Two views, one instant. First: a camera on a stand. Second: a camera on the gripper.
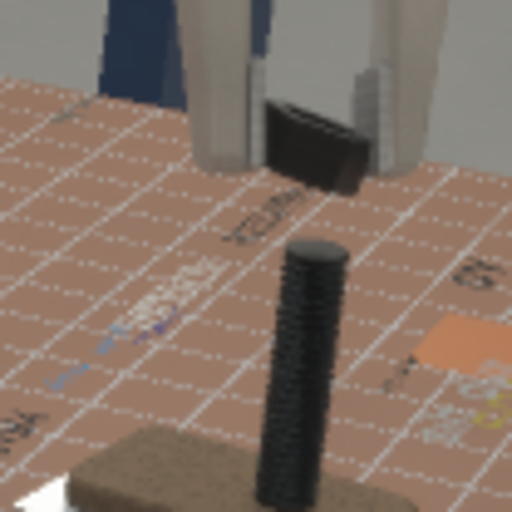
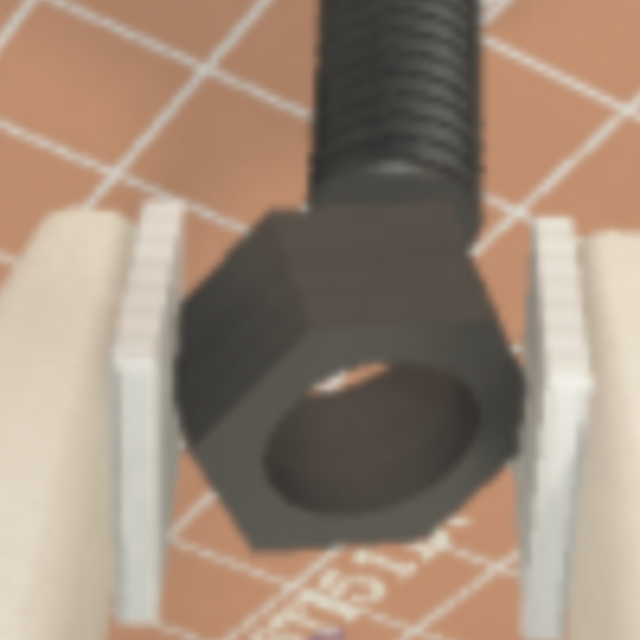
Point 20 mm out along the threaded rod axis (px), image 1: (334, 115)
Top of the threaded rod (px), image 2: (394, 227)
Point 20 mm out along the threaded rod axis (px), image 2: (385, 533)
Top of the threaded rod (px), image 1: (317, 248)
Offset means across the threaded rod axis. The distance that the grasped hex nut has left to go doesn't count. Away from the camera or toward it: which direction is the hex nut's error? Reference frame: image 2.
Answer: Toward the camera.
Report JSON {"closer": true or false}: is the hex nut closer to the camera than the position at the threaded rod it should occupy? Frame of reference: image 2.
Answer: {"closer": true}
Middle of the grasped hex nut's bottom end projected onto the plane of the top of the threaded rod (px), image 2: (335, 176)
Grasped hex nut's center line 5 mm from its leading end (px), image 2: (353, 389)
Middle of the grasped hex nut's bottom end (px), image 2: (328, 318)
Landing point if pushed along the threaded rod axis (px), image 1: (289, 239)
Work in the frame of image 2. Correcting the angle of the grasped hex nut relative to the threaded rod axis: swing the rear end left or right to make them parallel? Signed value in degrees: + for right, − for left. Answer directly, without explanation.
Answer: -16.9
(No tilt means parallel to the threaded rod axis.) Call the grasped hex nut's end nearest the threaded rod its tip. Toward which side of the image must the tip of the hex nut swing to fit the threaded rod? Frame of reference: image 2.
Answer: Right
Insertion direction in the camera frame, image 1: [-0.13, 0.99, 0.07]
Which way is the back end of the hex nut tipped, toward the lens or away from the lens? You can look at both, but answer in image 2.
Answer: Toward the lens
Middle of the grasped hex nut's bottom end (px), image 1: (297, 175)
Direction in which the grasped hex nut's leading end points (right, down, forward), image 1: [-0.37, 0.92, -0.11]
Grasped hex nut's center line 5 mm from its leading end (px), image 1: (310, 143)
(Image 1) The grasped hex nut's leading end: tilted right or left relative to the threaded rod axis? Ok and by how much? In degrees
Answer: Left, 14.8°
